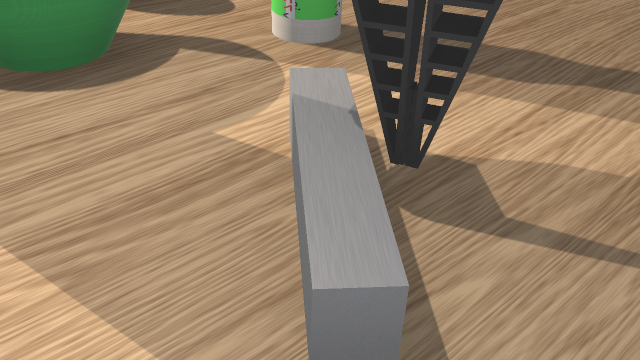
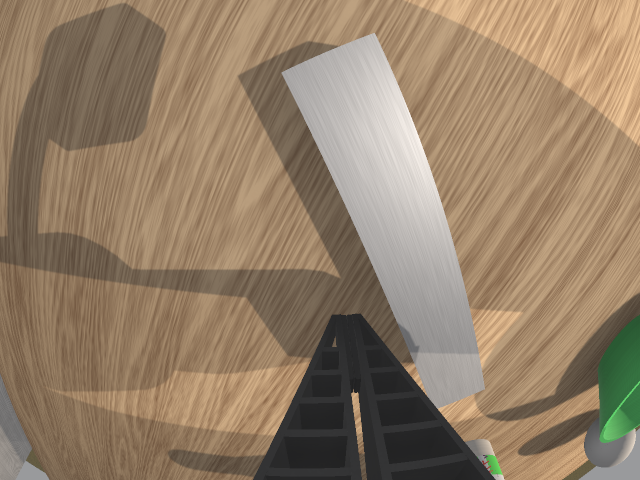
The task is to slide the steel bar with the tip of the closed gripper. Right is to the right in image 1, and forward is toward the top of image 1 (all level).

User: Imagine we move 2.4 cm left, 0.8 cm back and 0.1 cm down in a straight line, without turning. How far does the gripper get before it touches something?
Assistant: About 0.9 cm
